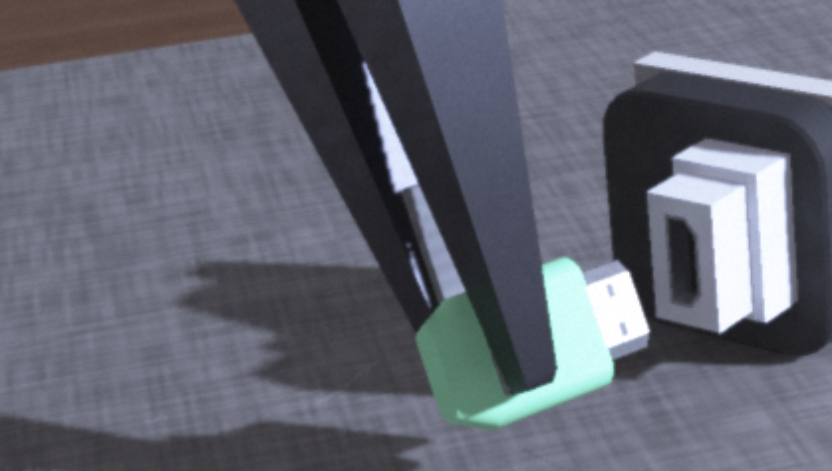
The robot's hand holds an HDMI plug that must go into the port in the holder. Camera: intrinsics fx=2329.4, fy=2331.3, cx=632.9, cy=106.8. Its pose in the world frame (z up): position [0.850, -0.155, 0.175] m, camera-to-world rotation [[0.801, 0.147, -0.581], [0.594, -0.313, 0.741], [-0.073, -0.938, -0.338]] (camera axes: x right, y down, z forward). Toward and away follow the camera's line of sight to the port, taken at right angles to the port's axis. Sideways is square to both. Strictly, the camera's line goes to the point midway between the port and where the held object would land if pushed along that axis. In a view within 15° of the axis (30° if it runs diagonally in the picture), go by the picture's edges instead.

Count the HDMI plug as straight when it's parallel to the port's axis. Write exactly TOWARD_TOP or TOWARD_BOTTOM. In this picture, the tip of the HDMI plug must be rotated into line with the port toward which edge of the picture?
TOWARD_TOP
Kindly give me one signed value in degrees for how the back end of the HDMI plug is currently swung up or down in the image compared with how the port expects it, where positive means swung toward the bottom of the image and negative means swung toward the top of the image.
-10°
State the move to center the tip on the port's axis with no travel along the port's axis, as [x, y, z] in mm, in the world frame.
[-2.0, 0.0, 0.0]
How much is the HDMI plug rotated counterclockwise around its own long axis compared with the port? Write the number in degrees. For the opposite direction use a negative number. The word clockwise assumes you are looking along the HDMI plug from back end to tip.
+26
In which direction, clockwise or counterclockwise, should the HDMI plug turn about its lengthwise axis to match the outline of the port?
clockwise
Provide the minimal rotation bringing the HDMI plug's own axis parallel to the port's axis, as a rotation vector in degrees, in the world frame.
[0, 0, 17]
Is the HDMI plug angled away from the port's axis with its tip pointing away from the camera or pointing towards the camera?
towards
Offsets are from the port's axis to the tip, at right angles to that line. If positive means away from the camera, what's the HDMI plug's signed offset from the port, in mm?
-1.6 mm
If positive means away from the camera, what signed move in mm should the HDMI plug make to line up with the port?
+1.6 mm
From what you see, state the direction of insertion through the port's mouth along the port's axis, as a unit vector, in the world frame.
[0.00, 1.00, 0.00]
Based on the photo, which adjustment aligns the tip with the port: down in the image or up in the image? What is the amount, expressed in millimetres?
1.1 mm up
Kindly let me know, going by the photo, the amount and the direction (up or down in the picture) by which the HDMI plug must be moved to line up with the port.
Up, 1.1 mm
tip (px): (632, 303)
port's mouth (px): (683, 262)
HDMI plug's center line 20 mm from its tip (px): (525, 343)
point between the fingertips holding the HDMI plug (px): (506, 394)
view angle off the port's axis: 43°
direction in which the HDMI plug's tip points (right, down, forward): [0.80, -0.25, 0.54]
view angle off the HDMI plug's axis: 59°
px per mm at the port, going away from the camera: 4.6
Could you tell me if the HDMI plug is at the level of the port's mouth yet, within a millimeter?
no
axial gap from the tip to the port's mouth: 16.5 mm
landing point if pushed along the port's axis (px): (693, 264)
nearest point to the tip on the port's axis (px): (621, 300)
